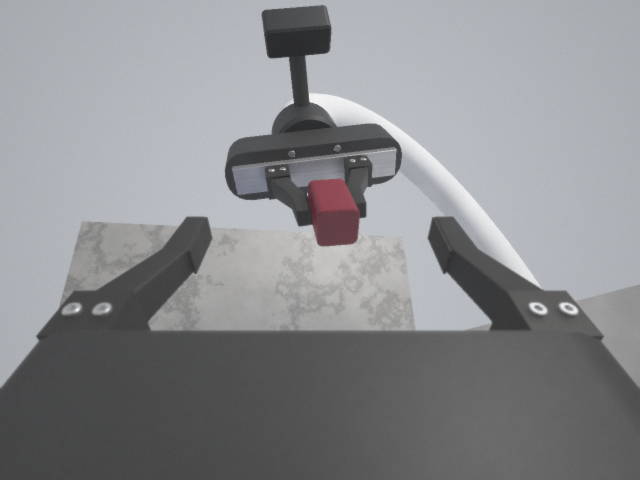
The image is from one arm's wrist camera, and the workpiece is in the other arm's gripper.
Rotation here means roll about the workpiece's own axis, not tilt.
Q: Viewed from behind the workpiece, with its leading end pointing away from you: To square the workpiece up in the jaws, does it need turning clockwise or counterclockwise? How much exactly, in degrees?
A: clockwise, 4°

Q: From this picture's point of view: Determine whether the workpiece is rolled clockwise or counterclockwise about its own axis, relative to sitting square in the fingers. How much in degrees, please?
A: clockwise, 4°
